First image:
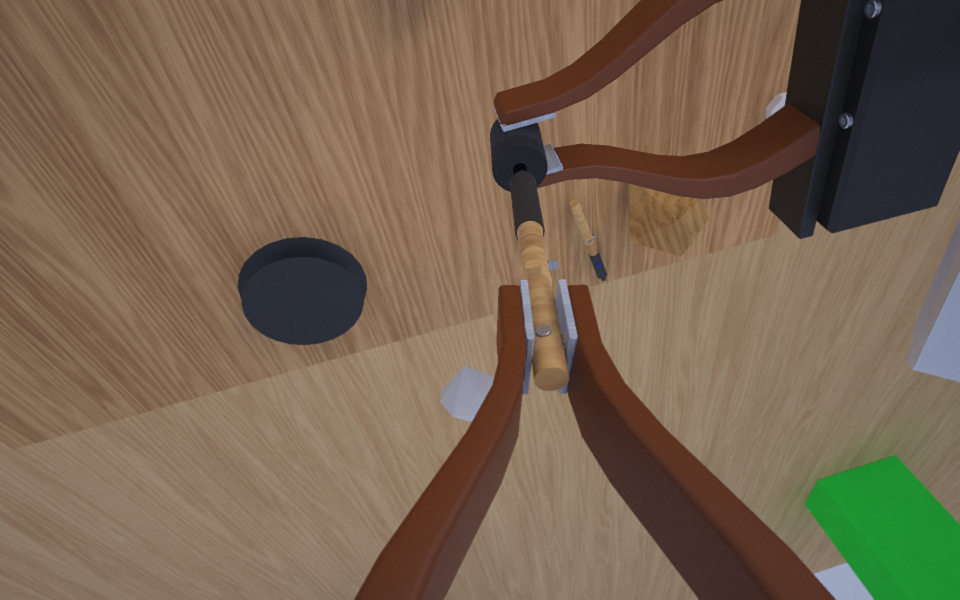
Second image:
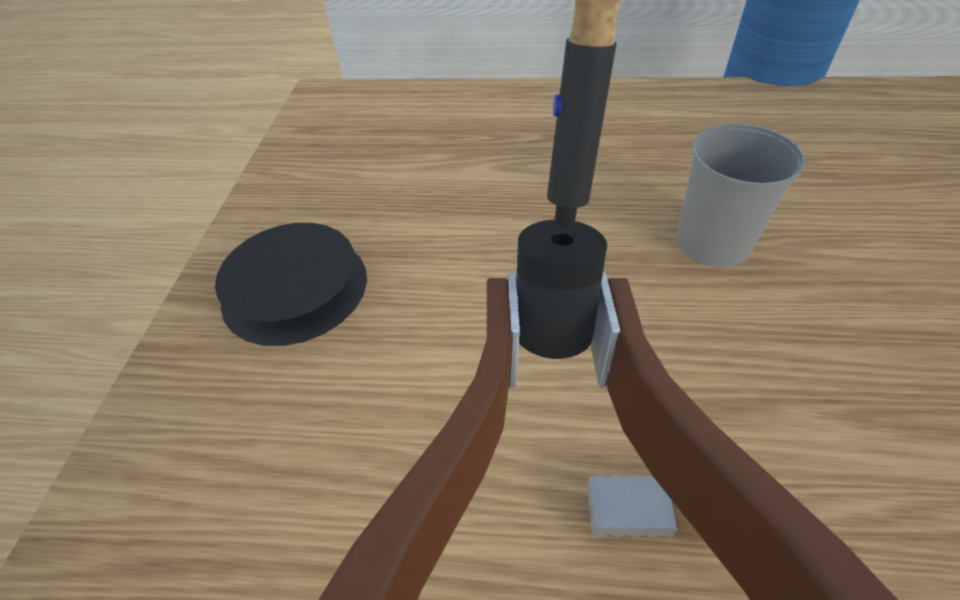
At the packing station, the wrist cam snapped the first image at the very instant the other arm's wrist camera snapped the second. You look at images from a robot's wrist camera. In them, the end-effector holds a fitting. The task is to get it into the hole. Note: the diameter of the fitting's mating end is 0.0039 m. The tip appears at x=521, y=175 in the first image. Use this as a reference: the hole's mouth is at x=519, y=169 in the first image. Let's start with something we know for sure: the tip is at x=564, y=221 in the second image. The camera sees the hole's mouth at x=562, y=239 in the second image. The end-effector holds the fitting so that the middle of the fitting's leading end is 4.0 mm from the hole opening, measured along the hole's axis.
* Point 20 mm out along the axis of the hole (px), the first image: x=525, y=204
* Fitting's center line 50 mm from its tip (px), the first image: x=536, y=276
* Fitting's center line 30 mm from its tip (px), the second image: x=590, y=50
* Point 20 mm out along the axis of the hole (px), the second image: x=572, y=138
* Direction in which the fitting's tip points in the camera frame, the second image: [-0.04, 0.80, 0.60]
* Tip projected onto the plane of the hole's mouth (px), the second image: x=562, y=240
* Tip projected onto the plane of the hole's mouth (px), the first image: x=520, y=169
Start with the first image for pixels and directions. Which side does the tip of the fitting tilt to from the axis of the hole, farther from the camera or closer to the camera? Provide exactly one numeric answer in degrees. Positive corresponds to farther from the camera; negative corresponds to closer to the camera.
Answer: 2
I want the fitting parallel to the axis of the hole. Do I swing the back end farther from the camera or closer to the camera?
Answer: Farther
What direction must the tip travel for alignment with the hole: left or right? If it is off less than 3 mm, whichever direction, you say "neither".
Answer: neither
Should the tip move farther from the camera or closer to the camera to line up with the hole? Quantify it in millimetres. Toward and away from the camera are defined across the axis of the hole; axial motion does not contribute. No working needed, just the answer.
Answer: 0.0 mm
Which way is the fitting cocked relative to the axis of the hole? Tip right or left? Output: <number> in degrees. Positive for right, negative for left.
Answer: 0
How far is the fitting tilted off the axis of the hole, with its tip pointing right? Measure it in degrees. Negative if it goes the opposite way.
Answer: 0
